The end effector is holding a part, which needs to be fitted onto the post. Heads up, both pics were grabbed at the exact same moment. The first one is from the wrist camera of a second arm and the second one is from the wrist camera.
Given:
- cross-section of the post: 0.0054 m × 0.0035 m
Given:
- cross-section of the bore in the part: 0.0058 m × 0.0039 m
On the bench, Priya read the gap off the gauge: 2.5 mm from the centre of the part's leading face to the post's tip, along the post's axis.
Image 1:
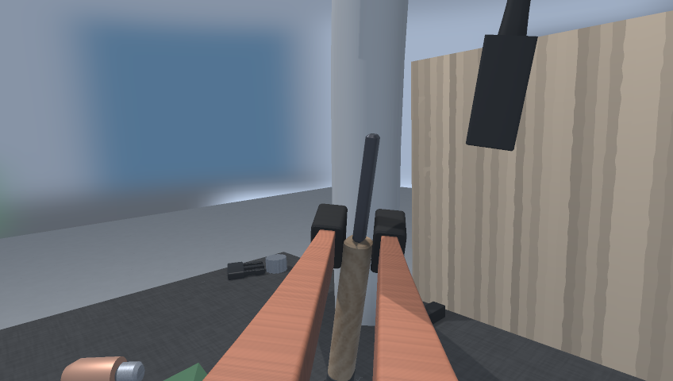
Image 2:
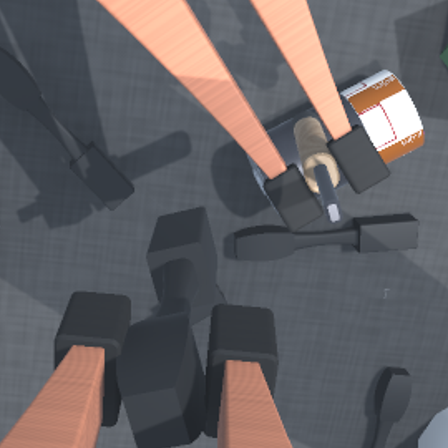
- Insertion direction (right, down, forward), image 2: [0.12, -0.36, 0.93]

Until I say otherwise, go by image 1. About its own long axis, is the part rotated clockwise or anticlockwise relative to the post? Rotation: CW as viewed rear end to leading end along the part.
Clockwise
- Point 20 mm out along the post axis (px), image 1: (383, 61)
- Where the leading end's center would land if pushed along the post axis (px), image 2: (188, 234)

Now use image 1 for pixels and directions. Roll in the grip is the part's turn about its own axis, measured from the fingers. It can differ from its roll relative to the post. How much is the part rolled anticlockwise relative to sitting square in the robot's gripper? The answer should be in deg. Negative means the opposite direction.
19
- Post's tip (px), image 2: (333, 212)
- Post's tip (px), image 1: (373, 134)

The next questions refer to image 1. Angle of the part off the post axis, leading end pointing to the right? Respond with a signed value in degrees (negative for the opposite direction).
1
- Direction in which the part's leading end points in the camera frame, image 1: [-0.09, 0.96, 0.28]
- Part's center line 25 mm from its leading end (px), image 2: (180, 278)
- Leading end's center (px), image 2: (187, 238)
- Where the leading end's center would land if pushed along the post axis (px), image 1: (488, 154)

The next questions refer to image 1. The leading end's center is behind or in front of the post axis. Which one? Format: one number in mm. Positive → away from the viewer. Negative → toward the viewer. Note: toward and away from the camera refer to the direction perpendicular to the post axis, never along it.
-8.3

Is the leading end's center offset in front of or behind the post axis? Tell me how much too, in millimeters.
8.3 mm in front

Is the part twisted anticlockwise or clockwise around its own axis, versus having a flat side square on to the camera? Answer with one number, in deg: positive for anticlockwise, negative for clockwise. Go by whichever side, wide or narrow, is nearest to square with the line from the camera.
-3
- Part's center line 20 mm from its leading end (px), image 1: (507, 60)
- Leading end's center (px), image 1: (490, 145)

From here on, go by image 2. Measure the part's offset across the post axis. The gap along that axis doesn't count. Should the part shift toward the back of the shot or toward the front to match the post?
Toward the front

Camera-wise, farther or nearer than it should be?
Farther
